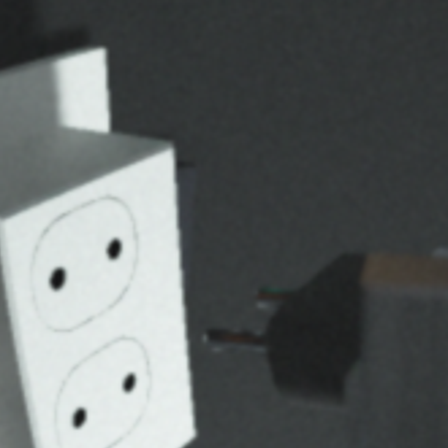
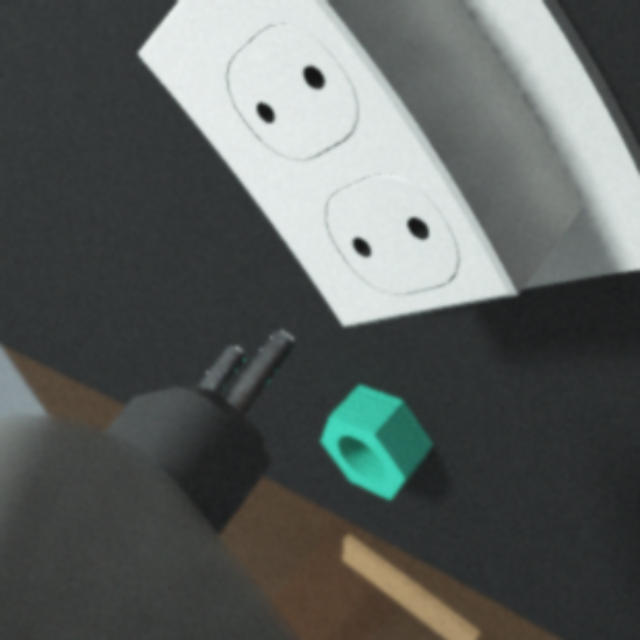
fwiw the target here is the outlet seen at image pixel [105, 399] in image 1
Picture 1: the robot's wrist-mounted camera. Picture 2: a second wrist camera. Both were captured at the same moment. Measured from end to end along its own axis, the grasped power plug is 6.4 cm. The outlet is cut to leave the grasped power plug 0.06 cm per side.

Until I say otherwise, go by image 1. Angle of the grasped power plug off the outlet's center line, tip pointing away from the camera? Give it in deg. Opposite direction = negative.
+5
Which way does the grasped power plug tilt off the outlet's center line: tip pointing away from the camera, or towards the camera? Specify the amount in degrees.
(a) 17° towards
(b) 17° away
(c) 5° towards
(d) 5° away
d
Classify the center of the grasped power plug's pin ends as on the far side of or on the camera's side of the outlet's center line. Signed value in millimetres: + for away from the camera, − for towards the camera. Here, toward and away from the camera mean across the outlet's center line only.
-21.7
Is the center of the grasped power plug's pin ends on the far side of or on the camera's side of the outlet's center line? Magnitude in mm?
21.7 mm to the camera's side
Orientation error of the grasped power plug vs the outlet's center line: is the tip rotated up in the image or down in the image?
down
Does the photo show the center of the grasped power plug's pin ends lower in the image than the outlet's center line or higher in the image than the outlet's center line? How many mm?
26.8 mm higher
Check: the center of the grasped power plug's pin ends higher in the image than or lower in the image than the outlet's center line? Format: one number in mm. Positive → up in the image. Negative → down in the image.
+26.8
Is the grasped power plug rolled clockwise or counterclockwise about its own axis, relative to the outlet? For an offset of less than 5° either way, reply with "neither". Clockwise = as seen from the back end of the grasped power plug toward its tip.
neither
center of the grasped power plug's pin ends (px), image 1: (235,317)
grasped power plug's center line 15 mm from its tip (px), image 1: (297,322)
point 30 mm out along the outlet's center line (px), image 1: (200,435)
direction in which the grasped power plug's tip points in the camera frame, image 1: [-0.90, -0.09, 0.42]
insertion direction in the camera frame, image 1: [-0.90, -0.24, 0.36]
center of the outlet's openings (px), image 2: (288,96)
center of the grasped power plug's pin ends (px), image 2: (260,345)
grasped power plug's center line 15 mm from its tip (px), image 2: (214,405)
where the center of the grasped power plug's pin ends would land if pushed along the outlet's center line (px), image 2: (385,227)
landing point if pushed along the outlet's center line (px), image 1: (85,274)
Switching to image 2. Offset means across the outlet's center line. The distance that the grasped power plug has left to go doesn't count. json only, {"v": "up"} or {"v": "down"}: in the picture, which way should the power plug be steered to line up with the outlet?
{"v": "up"}
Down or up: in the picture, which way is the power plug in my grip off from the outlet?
down
